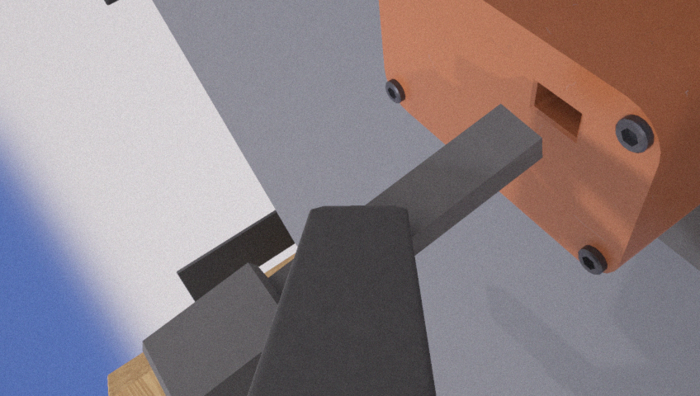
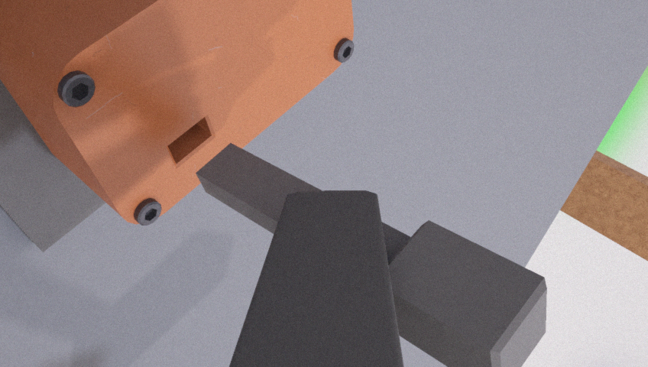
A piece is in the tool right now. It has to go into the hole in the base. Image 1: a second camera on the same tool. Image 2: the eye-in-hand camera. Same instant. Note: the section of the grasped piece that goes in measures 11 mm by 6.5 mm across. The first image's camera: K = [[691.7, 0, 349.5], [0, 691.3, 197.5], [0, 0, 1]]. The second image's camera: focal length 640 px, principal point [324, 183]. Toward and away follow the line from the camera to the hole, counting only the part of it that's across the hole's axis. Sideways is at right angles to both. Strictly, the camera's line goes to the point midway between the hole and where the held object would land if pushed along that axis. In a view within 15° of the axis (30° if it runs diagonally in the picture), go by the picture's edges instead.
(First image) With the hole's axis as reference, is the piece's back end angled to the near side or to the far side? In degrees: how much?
10° to the far side
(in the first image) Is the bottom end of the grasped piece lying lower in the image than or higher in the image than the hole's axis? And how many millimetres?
0.4 mm higher
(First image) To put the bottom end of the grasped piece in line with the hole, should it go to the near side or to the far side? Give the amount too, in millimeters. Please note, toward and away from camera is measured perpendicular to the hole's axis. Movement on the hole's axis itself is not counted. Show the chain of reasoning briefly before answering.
The first image: tip at [521, 130], hole at [554, 111]
The second image: tip at [218, 167], hole at [192, 141]
Let g be the gap along the axis, d the offset away from the first image's camera, and s the offset downward in the first image
s ≈ -0.4 mm
In the first image it looks 6.8 mm out along the axis: 0.83 g + 0.56 d = 6.8
In the second image it looks 8.2 mm out along the axis: 0.77 g - 0.4 d - 0.5 s = 8.2
Solving: g = 9.4 mm, d = -1.8 mm
So: 1.8 mm to the far side
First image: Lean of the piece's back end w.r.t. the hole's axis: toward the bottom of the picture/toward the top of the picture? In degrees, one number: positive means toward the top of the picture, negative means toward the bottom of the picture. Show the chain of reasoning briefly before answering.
Tip at [521, 130]
50 mm back along its center line: [306, 294]
If it were straight, that would be at [299, 278]
The difference has a component of 17.4 px toward the bottom of the picture
At about 5.84 px/mm, that's 17.4 / 5.84 = 3.0 mm
Its back end leans asin(3.0 / 50) = 3° that way, so its tip points toward the top of the picture
So: -3
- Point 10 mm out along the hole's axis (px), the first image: [516, 136]
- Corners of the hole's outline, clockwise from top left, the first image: [535, 82], [579, 114], [574, 139], [531, 107]
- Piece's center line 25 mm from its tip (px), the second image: [293, 210]
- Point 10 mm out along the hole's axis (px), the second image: [219, 162]
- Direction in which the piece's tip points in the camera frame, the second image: [-0.72, -0.37, 0.59]
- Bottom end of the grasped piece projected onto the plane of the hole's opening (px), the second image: [192, 147]
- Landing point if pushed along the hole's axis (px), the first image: [558, 106]
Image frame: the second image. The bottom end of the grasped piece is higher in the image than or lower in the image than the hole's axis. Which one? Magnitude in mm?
1.1 mm lower
